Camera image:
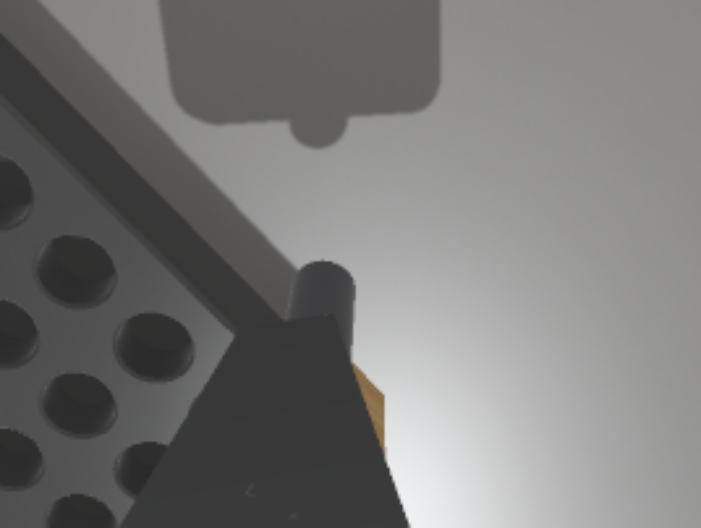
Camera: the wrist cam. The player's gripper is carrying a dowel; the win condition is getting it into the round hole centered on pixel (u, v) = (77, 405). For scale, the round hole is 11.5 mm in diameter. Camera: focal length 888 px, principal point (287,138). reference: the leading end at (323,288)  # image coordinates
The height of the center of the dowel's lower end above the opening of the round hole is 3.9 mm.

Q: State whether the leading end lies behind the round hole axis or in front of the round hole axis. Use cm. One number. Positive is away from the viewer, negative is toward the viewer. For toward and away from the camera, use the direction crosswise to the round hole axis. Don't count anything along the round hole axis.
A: -3.3
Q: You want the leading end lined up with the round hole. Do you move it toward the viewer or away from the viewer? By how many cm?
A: 3.3 cm away
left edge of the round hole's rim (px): (41,396)
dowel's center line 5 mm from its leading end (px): (321,308)
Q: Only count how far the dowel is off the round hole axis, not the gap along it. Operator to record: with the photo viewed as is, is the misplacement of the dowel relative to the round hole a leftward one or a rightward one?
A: Rightward
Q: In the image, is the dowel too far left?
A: No
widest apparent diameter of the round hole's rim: 75 px
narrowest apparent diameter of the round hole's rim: 60 px
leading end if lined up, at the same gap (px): (70,422)
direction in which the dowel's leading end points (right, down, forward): [0.10, -0.35, 0.93]
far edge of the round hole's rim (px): (71,435)
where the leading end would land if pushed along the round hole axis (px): (324,275)
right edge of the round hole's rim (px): (114,415)
